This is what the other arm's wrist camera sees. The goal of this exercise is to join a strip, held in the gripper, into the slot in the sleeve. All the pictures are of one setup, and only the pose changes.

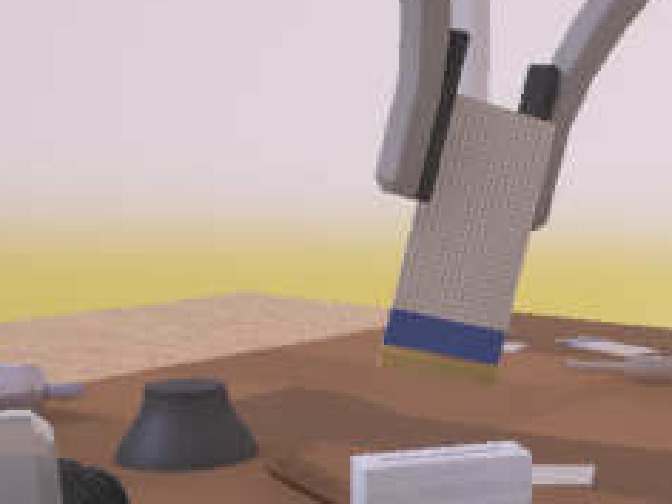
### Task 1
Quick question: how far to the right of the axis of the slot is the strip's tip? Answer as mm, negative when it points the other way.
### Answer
-1.1
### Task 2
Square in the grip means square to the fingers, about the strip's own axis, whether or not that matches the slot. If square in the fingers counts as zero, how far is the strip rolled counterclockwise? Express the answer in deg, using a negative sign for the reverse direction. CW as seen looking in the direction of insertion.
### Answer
-15
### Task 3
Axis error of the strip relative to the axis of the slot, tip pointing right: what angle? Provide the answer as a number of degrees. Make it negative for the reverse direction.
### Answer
-13
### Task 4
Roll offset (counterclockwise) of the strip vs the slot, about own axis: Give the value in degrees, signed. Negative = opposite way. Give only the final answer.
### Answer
-1
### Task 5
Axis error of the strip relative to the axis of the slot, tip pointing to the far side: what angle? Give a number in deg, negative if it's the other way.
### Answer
-4
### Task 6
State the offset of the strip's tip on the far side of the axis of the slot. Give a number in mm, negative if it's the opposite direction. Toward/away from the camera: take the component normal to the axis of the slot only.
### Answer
3.3

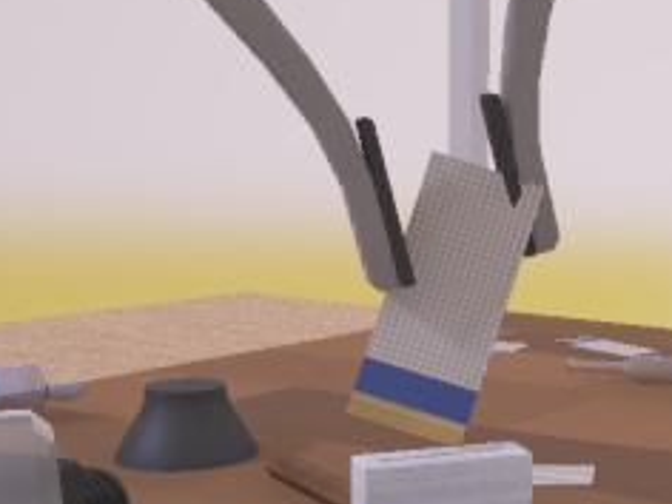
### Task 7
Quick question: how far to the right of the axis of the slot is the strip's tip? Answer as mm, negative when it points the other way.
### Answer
-6.5
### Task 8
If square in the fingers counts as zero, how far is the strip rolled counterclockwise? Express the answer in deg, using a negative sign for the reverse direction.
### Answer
-21
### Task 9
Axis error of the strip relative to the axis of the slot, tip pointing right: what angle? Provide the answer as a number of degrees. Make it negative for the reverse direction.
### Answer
-18
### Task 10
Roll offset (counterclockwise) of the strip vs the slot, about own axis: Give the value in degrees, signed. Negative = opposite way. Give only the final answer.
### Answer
-30
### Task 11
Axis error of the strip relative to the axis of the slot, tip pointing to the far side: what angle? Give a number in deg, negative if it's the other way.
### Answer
-6
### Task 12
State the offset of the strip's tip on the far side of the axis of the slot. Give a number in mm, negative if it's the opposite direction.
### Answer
5.3

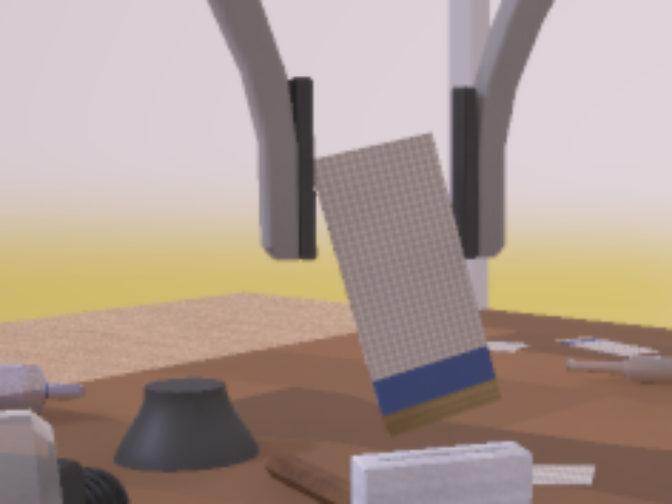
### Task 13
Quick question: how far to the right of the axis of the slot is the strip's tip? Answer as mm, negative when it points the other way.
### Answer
0.4
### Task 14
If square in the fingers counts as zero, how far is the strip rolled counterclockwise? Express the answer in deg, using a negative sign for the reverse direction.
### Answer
0
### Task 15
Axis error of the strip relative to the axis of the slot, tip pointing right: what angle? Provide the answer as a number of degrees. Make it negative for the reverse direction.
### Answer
14
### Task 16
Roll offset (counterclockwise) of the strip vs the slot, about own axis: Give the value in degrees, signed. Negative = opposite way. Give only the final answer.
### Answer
0
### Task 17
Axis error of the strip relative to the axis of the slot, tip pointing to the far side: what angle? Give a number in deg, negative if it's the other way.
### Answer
4
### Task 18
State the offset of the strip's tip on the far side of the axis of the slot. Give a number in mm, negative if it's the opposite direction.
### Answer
2.9
